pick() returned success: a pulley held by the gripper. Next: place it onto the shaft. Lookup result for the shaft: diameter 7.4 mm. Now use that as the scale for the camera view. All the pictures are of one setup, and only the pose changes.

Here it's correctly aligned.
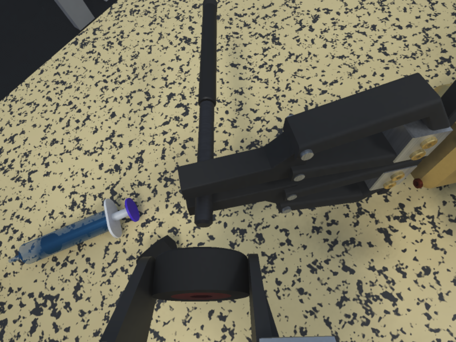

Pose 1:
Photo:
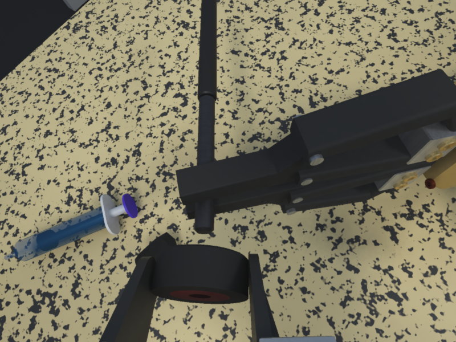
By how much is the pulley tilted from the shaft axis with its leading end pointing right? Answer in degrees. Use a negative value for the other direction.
5

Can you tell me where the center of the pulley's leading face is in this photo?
(203, 258)

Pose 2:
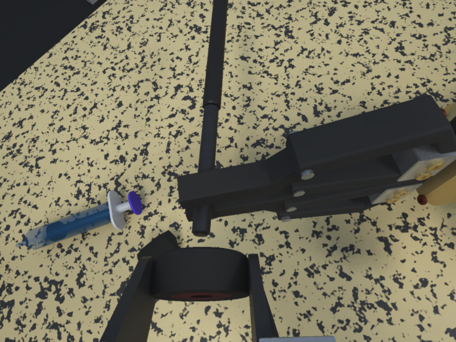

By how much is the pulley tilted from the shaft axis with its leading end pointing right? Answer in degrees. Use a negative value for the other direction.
-3

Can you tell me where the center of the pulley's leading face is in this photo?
(202, 258)

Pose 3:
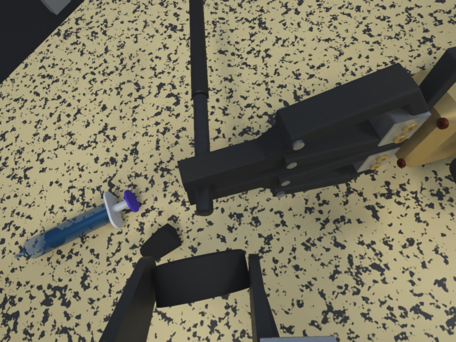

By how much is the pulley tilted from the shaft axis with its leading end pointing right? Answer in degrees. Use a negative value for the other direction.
-7

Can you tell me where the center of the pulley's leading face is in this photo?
(199, 258)

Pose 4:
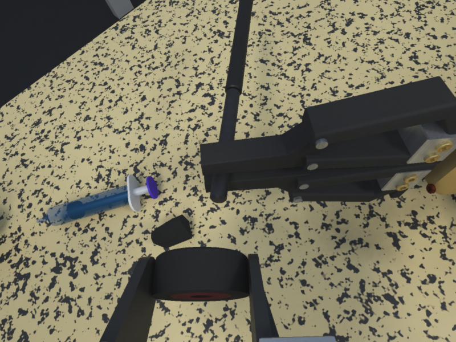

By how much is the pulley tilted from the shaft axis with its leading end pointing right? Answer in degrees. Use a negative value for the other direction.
-7

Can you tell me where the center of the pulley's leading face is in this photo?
(202, 258)

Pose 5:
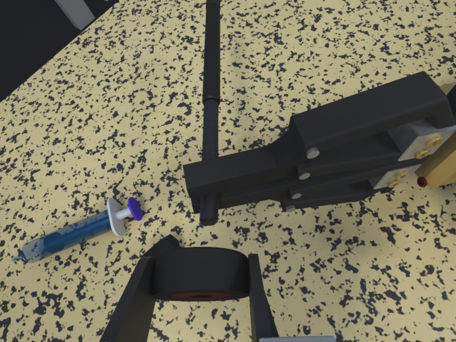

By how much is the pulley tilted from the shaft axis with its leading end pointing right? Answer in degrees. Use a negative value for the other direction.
0

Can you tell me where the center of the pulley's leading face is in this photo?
(202, 258)

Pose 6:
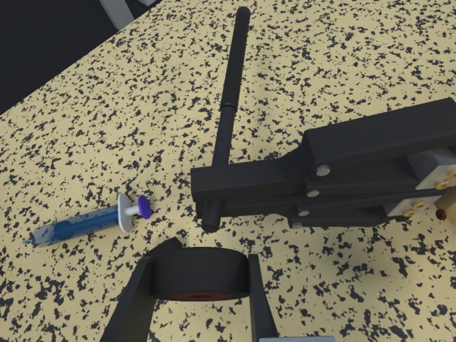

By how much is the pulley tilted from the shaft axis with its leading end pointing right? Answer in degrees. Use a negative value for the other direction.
-8

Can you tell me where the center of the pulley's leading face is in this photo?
(202, 258)

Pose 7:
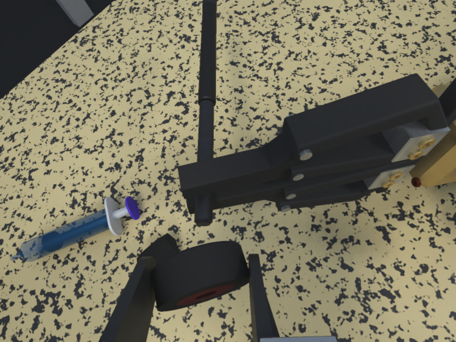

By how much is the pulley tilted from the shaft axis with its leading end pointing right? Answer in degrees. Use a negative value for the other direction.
-16

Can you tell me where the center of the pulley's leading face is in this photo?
(197, 258)
